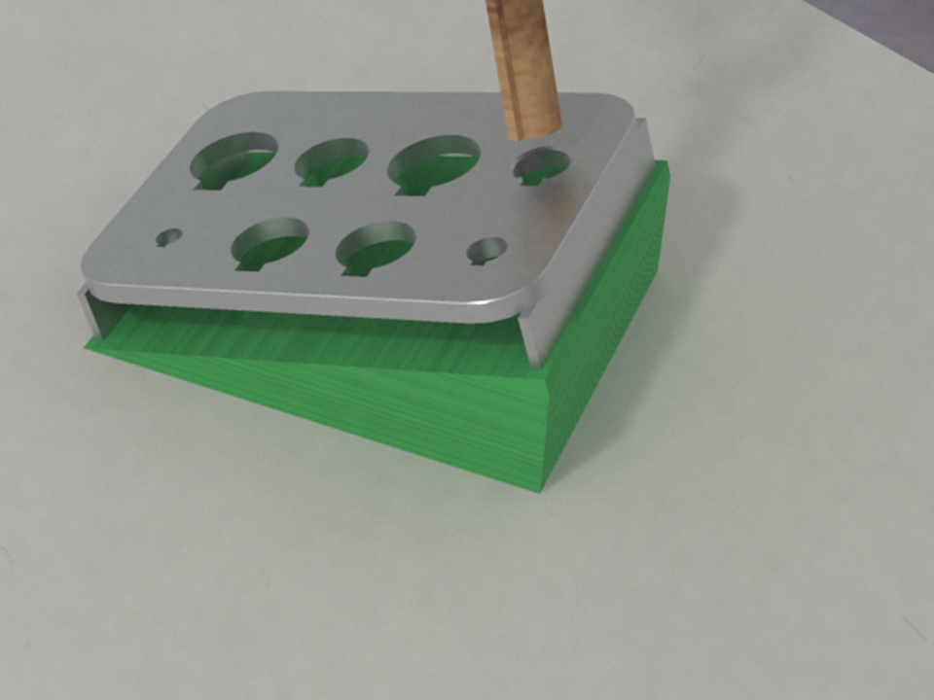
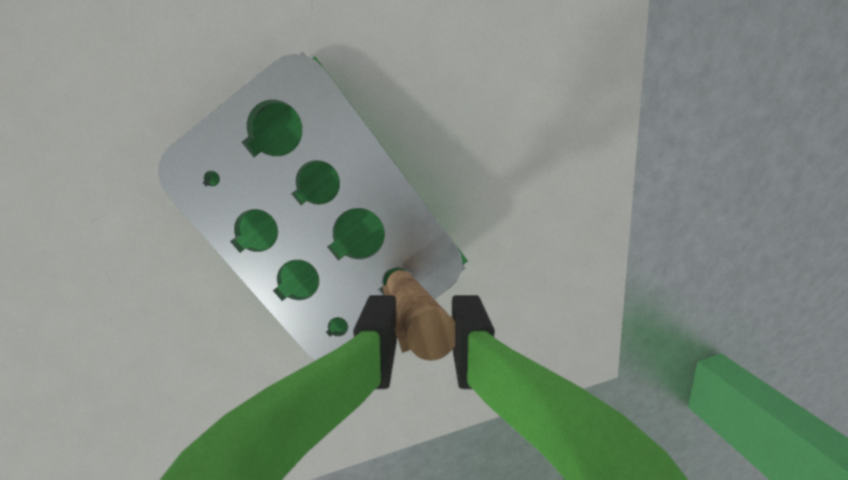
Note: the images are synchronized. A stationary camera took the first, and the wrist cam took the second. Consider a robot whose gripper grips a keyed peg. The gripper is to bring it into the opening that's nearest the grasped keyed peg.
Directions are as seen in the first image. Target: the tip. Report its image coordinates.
[536, 128]
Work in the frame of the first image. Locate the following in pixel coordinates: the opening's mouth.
[541, 163]
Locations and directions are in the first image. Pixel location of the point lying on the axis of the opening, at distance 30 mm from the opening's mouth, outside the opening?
[519, 77]
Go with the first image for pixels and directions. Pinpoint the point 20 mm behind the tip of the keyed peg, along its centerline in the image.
[526, 65]
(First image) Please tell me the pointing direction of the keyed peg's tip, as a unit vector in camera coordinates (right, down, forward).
[0.16, 0.88, 0.44]
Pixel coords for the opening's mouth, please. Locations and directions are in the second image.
[397, 282]
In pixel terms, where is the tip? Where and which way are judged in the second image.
[400, 284]
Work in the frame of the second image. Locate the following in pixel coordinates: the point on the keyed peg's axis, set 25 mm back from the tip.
[406, 293]
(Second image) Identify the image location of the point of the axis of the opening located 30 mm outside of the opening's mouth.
[395, 299]
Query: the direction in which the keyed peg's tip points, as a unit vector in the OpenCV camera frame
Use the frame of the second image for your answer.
[-0.17, -0.04, 0.98]
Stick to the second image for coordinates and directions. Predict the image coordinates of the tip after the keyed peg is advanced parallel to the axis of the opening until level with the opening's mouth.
[401, 279]
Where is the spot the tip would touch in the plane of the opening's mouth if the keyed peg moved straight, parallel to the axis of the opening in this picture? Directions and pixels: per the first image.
[544, 157]
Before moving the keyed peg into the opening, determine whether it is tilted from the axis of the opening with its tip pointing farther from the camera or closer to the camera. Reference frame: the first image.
closer
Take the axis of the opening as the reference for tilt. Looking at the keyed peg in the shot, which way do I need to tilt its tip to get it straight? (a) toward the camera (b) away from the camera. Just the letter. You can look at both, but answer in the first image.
b
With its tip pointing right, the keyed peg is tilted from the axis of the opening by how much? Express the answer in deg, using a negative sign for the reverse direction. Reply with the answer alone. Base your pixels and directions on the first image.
-4
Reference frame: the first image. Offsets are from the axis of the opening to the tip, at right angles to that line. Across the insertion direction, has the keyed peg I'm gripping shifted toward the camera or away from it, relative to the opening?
It has shifted away from the camera.
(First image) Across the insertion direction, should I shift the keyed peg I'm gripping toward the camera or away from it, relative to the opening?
I should shift it toward the camera.
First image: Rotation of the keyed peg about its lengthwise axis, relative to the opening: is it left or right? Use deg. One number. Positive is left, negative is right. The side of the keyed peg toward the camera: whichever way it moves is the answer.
+21
